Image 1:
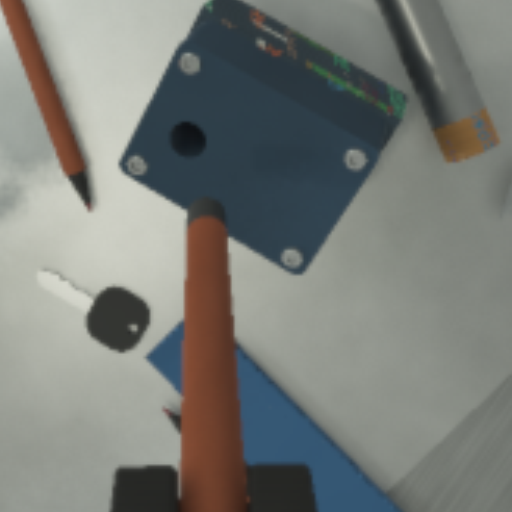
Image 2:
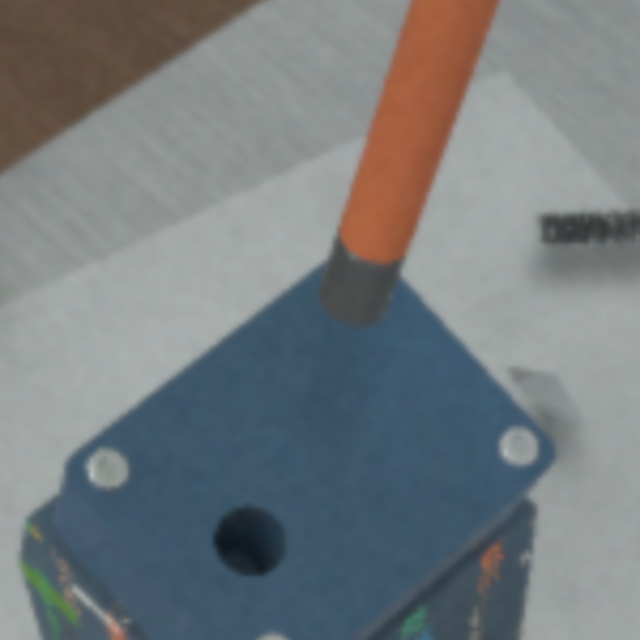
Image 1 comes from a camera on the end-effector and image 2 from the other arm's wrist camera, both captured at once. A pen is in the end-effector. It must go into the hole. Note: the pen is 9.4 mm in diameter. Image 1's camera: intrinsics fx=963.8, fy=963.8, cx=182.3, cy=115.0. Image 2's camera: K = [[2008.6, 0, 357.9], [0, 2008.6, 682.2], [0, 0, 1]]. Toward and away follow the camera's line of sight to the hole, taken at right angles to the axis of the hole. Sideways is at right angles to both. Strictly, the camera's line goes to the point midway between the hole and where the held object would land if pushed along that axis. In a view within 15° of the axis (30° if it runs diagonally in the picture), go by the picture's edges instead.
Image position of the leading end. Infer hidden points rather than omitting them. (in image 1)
(206, 213)
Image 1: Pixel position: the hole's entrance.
(187, 140)
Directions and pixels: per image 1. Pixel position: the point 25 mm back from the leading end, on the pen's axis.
(207, 258)
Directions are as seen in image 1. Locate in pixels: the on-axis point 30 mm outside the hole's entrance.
(154, 182)
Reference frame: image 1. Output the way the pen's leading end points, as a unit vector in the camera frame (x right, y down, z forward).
[0.01, -0.29, 0.96]
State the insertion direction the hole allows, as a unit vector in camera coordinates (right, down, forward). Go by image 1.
[0.29, -0.34, 0.89]
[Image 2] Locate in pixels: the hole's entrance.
(250, 541)
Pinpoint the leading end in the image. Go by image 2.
(351, 303)
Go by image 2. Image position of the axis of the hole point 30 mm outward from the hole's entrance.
(286, 469)
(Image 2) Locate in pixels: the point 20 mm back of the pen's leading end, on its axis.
(388, 193)
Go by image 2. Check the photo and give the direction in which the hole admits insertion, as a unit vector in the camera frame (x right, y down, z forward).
[-0.21, 0.26, 0.94]
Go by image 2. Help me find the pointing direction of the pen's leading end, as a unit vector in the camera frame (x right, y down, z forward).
[-0.23, 0.52, 0.82]
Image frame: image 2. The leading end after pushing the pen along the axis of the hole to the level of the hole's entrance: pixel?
(288, 434)
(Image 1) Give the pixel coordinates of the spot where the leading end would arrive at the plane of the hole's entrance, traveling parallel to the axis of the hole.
(249, 143)
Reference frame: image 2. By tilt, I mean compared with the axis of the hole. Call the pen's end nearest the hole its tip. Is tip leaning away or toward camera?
toward
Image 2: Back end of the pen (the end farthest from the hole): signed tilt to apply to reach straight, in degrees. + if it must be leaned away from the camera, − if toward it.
-16°
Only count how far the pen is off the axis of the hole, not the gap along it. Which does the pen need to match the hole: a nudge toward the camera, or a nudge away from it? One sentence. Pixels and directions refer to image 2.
It needs a nudge toward the camera.
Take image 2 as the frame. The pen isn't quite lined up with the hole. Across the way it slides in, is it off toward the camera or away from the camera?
away
